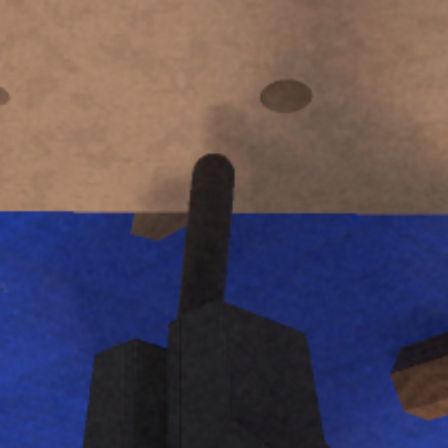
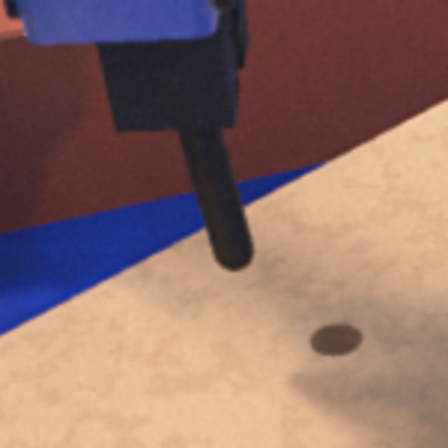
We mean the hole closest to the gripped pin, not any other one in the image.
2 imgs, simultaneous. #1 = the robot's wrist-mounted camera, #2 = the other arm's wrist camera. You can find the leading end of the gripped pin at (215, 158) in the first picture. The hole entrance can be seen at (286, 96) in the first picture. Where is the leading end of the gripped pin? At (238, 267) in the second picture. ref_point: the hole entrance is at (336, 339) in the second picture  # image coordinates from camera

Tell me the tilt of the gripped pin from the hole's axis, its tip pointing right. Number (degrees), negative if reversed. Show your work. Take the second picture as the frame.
Tip at (238, 267)
10 mm back along its center line: (217, 193)
If it were straight, that would be at (226, 193)
The difference has a component of 9.3 px left
At about 9.08 px/mm, that's 9.3 / 9.08 = 1.0 mm
Its back end leans asin(1.0 / 10) = 6° that way, so its tip points right
So: 6
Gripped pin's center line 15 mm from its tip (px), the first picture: (204, 274)
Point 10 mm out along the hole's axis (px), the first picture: (286, 169)
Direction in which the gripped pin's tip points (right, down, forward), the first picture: [0.09, -0.92, 0.39]
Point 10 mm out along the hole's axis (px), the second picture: (327, 271)
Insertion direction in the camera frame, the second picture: [0.09, 0.80, 0.59]
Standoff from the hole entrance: 12.3 mm
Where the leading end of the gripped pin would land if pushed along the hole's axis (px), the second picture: (252, 352)
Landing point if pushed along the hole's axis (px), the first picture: (216, 65)

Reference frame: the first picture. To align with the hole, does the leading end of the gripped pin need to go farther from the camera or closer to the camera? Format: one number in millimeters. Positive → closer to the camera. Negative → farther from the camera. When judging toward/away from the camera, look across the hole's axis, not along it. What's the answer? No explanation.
-5.9
